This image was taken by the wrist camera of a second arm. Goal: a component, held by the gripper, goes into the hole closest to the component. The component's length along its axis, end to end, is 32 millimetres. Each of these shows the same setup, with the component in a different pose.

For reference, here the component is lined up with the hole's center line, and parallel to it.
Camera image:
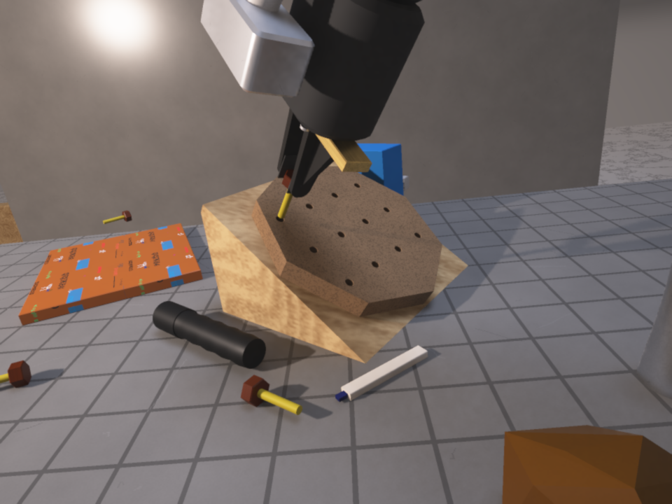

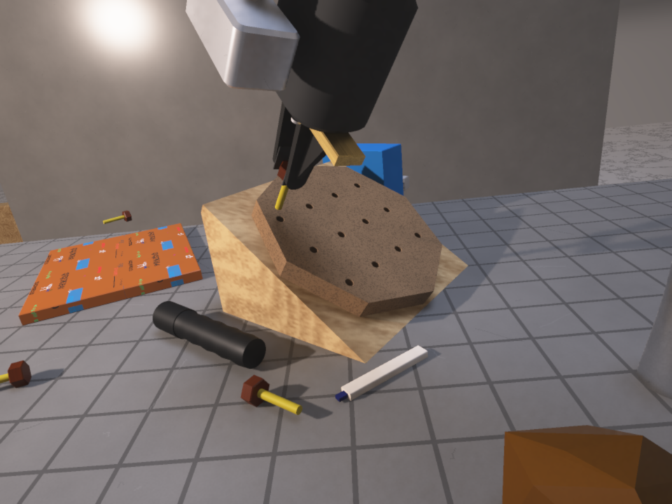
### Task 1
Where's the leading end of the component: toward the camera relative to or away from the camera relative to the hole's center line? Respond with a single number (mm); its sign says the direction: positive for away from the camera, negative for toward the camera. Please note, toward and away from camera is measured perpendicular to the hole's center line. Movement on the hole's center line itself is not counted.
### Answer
0

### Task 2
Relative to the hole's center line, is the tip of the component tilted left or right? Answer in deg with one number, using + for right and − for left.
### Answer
1

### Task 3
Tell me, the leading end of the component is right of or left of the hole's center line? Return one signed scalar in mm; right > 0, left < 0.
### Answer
-3
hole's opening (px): (280, 218)

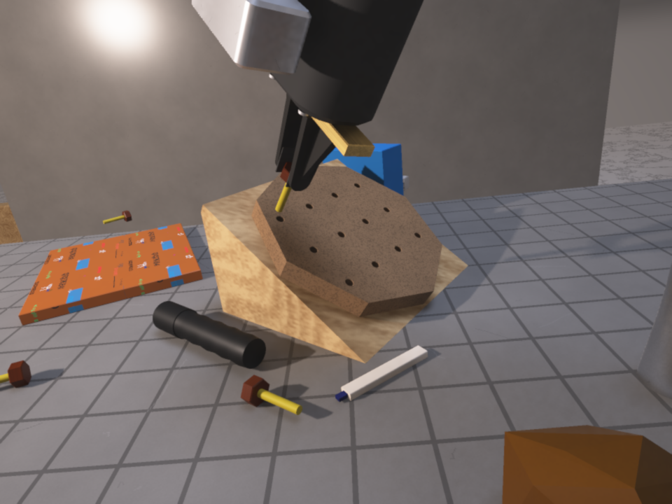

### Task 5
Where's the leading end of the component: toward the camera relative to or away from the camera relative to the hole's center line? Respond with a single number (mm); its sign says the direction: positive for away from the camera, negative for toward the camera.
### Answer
-5

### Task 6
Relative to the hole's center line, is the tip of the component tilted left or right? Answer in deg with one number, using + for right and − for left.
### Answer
-2

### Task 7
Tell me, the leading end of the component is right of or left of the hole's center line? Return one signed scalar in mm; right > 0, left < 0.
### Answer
-3
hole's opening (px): (280, 218)

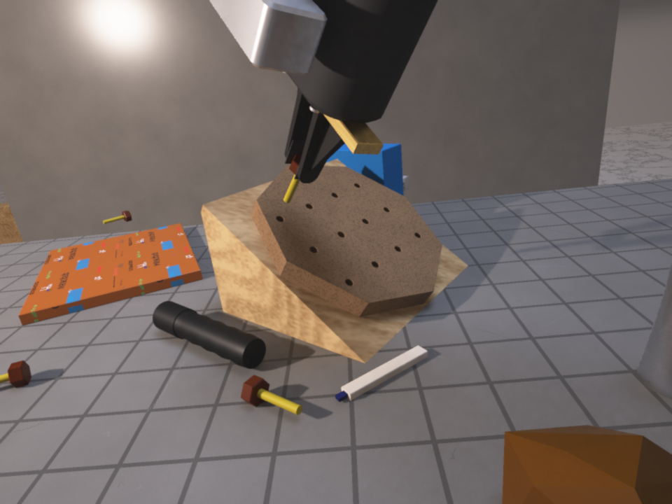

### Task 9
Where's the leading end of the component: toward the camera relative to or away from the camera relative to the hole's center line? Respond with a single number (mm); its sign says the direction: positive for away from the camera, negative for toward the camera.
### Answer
4

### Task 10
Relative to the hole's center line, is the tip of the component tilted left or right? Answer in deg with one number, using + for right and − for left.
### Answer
-3
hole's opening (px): (280, 218)

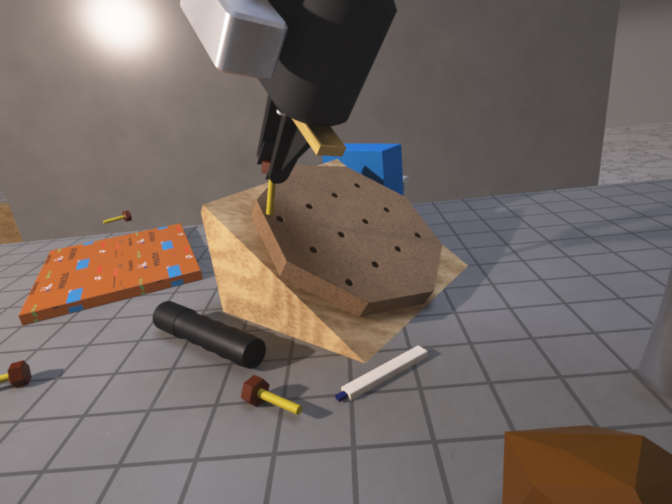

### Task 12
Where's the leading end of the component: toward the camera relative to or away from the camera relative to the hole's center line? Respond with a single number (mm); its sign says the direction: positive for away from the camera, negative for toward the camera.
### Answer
-3

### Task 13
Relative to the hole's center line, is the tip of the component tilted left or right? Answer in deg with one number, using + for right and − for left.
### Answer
15

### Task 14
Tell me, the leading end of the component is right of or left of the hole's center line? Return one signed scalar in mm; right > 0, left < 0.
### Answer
-7
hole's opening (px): (280, 218)

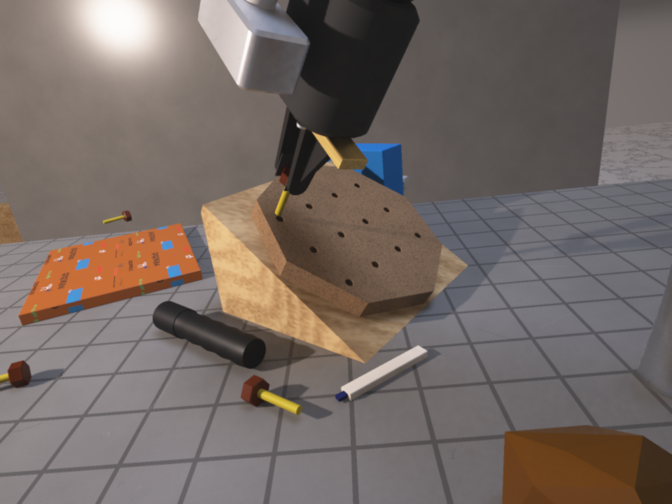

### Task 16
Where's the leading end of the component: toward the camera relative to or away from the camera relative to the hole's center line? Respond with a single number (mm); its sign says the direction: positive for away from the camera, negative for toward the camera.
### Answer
2

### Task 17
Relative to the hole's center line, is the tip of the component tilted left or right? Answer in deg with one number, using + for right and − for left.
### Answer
-1

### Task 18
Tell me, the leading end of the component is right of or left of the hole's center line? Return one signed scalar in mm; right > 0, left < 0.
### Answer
-2
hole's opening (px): (280, 218)

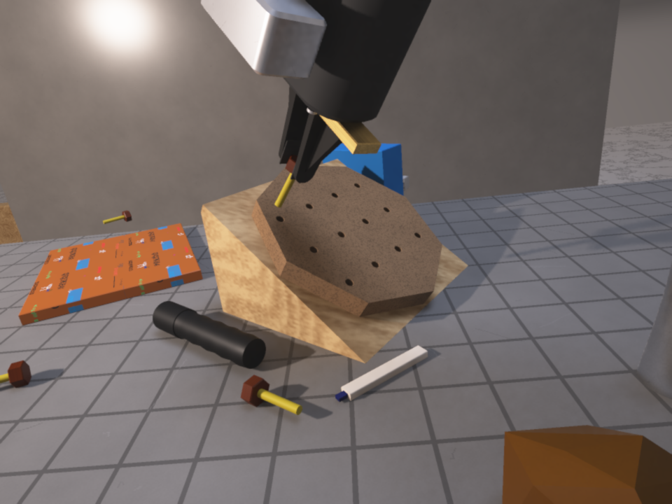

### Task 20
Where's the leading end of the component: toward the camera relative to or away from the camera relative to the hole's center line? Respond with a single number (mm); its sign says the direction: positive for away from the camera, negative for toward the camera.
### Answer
-2

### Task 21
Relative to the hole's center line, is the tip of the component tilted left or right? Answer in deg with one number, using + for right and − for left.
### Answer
-6

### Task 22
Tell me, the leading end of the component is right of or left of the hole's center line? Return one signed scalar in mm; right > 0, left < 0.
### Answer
-4
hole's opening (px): (280, 218)

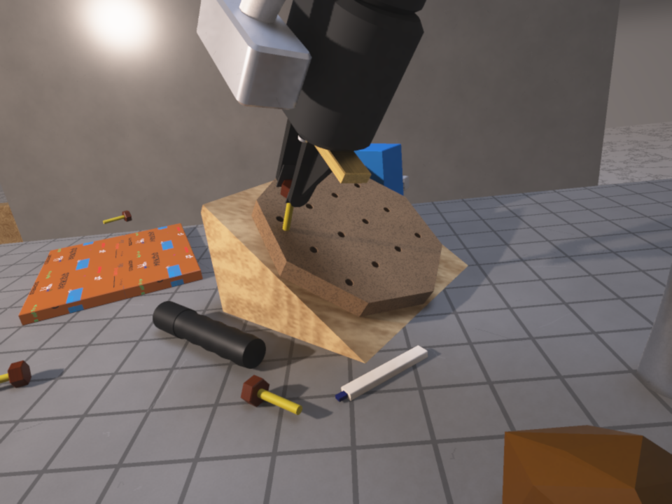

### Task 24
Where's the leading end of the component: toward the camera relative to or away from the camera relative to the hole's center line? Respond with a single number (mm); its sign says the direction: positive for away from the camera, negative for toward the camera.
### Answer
-7

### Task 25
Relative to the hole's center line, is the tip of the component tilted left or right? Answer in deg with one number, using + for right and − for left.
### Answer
9

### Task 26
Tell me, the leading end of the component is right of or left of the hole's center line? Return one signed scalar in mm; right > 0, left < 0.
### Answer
6
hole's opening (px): (280, 218)
